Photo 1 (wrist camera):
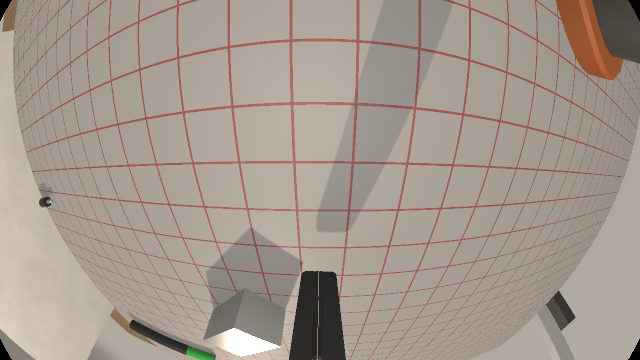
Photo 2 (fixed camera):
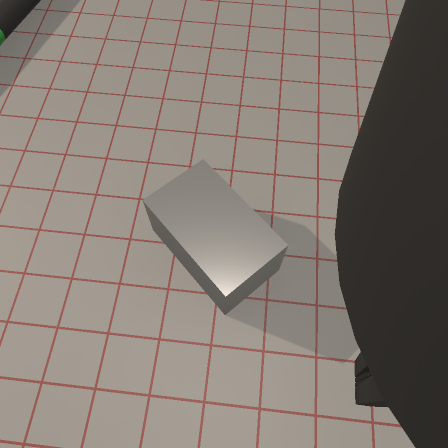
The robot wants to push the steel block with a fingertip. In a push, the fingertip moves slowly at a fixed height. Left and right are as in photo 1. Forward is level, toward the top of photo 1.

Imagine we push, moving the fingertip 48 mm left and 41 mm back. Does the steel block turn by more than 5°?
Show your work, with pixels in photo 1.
The push goes from [318, 274] to [244, 307].
In photo 1, it goes mostly left.
The center of mass is at [242, 326]. Projected to the push's height, it's at [243, 322].
The push's line passes above the center of mass.
Pushing left, above the center of mass, turns it counterclockwise.
Answer: Yes

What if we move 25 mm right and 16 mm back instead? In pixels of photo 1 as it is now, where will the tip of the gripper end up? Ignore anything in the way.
[364, 290]
